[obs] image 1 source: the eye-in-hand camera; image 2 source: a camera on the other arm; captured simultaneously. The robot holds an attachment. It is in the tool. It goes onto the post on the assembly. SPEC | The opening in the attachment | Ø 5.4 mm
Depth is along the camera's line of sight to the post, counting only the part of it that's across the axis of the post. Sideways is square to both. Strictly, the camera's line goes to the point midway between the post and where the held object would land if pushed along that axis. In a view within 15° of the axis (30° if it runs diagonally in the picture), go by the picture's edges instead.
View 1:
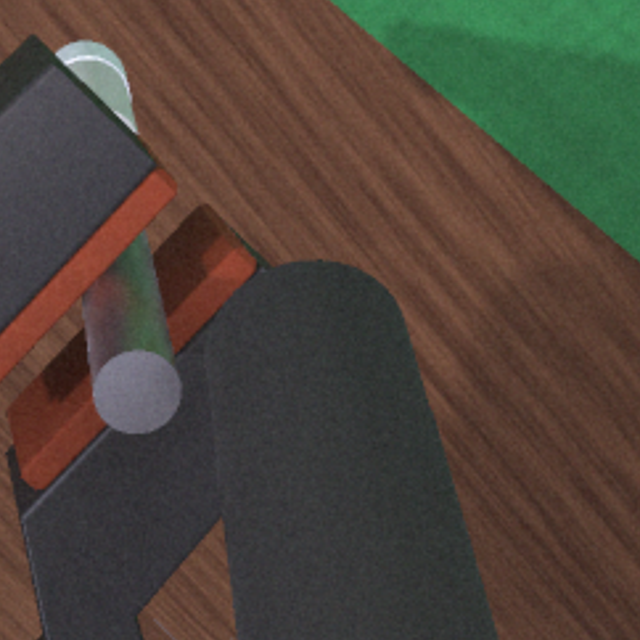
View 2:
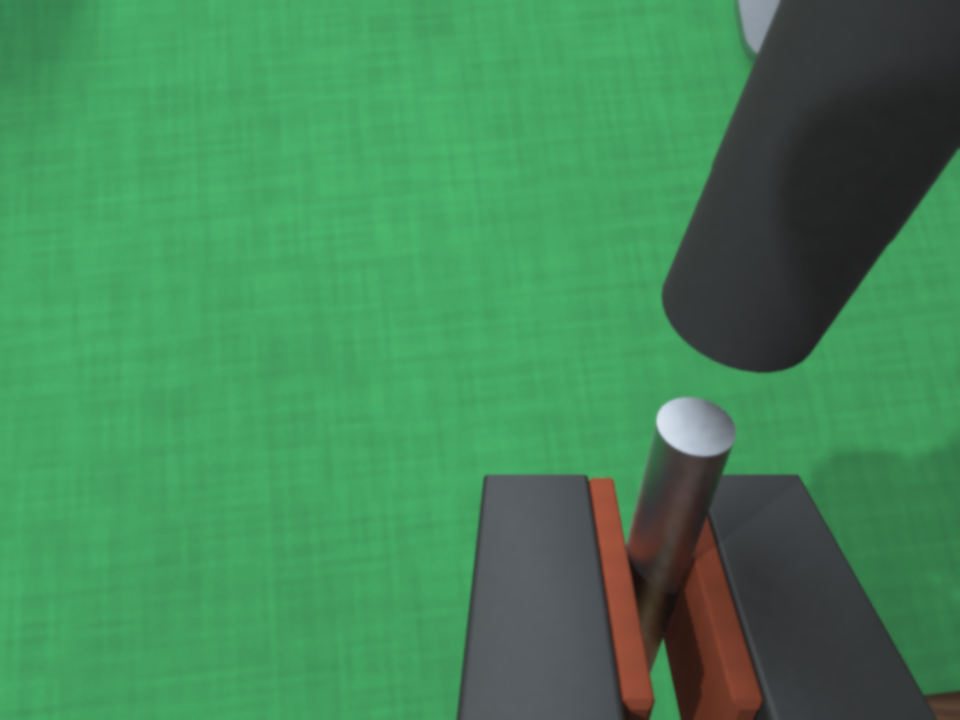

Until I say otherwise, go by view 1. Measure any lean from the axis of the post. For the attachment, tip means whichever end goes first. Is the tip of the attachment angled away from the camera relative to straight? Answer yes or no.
no
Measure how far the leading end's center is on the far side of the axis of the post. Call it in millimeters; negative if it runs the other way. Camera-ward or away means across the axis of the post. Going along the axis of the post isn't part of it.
-0.5
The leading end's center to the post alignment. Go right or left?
left
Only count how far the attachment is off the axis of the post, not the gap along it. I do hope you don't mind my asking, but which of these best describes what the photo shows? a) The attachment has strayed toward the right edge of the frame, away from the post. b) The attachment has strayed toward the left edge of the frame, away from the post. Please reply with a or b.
a
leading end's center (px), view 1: (305, 349)
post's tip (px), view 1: (137, 392)
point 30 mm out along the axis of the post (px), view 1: (178, 633)
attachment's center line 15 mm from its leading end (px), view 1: (335, 497)
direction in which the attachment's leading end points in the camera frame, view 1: [0.01, -0.63, 0.77]
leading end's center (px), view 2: (737, 312)
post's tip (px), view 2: (696, 425)
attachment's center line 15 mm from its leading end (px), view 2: (834, 137)
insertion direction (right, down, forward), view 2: [0.00, 0.72, 0.69]
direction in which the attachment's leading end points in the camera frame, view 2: [-0.10, 0.62, 0.78]
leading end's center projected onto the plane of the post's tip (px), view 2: (730, 336)
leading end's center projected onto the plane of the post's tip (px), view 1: (300, 335)
